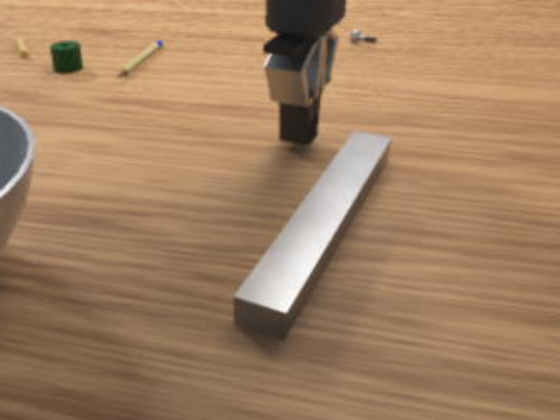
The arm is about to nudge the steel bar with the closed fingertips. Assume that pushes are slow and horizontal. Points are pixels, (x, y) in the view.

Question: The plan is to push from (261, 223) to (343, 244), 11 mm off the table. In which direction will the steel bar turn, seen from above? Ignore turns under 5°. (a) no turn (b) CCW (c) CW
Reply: b
